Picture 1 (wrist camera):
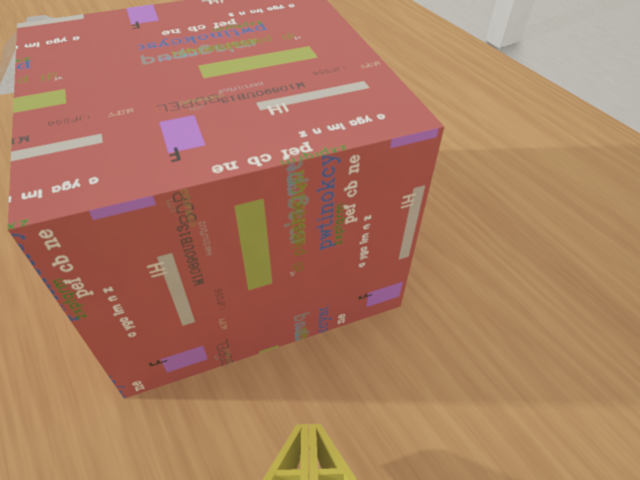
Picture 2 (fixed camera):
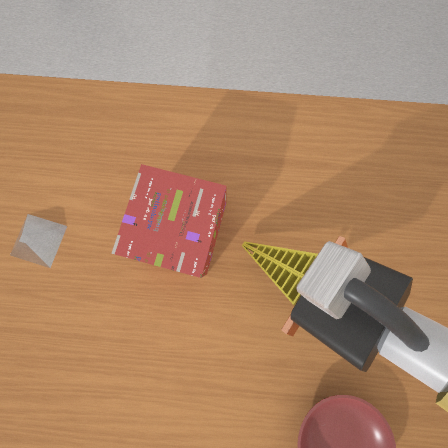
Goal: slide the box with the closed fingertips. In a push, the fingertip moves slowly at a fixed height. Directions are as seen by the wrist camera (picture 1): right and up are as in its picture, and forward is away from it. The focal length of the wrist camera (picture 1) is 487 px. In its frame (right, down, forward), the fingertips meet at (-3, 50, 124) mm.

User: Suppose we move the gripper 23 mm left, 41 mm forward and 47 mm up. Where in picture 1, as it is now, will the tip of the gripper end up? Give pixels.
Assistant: (242, 249)

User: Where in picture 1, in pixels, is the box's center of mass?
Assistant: (223, 175)

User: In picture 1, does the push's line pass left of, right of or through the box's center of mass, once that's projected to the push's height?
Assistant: Through it

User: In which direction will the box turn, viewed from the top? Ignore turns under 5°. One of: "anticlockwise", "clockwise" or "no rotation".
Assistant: no rotation
